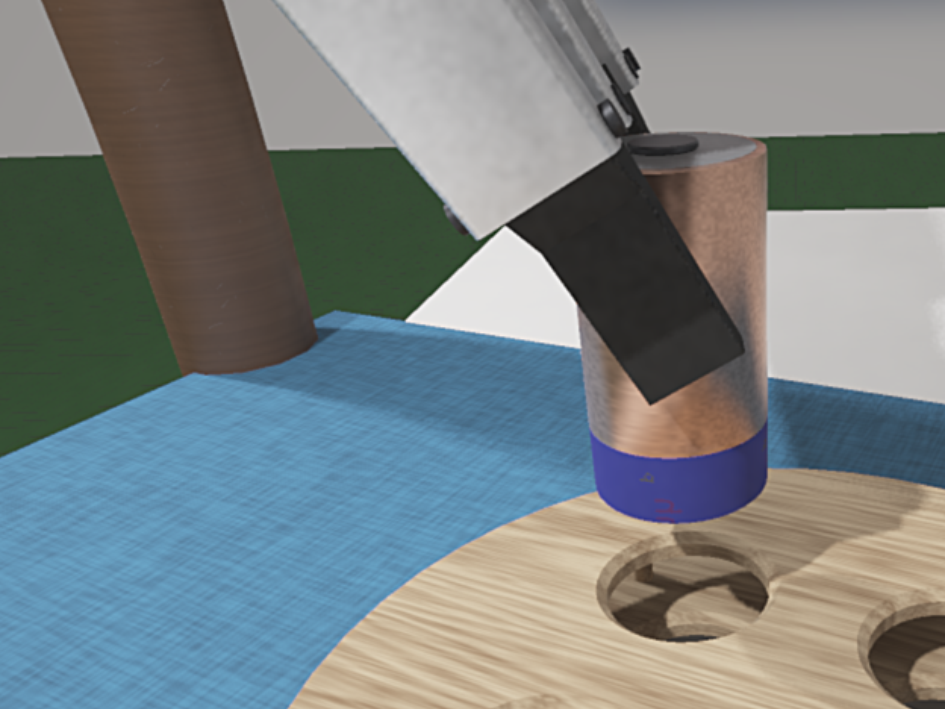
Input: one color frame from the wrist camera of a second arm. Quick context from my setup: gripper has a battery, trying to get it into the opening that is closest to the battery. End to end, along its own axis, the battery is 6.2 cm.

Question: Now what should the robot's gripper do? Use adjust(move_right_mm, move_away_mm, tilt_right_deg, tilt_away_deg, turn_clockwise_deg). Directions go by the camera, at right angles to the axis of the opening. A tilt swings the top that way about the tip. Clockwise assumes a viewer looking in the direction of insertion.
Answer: adjust(0.0, -0.2, 0, 0, 0)
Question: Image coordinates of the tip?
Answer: (681, 477)
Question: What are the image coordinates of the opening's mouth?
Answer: (687, 582)
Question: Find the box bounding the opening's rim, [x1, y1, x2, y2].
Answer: [606, 536, 769, 635]
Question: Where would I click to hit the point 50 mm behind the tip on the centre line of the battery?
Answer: (667, 217)
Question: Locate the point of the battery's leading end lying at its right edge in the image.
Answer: (767, 472)
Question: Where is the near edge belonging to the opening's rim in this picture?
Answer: (690, 635)
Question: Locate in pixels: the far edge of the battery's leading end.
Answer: (679, 437)
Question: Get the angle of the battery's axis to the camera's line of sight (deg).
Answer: 59.5°
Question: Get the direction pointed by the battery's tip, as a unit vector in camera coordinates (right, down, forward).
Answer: [0.04, 0.88, 0.48]
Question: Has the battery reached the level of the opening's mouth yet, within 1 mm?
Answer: no
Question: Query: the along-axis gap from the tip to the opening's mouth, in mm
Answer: 24 mm
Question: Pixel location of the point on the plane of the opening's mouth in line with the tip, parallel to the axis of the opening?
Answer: (687, 581)
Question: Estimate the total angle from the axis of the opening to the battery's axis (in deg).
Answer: 0.3°
